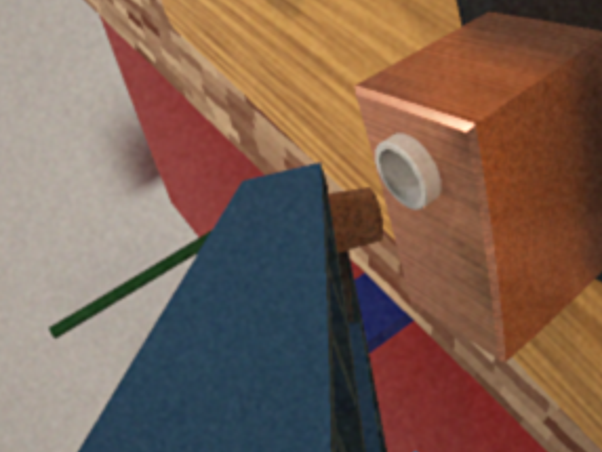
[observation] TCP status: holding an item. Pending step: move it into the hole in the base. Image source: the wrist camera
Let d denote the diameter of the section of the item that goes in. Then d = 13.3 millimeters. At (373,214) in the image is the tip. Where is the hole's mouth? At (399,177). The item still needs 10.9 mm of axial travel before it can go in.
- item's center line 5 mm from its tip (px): (352,219)
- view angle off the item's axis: 74°
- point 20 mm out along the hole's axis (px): (329,222)
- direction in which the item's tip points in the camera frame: [0.98, -0.20, 0.10]
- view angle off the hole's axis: 62°
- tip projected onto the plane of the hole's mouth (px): (410,189)
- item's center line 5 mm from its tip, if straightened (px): (356,226)
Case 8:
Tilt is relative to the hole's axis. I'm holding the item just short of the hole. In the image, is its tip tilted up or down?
Down
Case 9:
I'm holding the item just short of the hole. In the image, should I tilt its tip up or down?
Up
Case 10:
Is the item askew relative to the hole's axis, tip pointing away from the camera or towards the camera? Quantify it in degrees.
7° towards
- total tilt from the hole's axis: 22°
